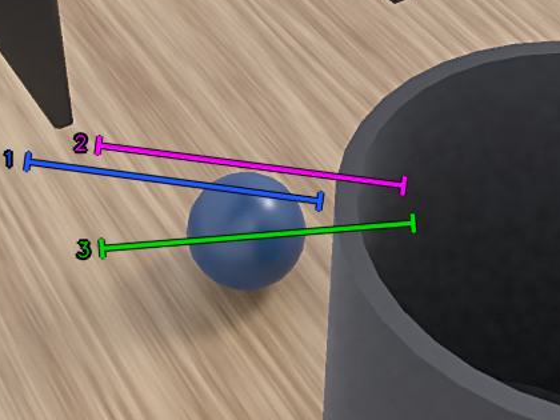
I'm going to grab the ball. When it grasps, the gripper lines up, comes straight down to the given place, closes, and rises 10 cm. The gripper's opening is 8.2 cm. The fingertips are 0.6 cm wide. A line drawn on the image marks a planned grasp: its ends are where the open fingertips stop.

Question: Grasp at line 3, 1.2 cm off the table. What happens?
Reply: It's held firmly, and lifts cleanly.
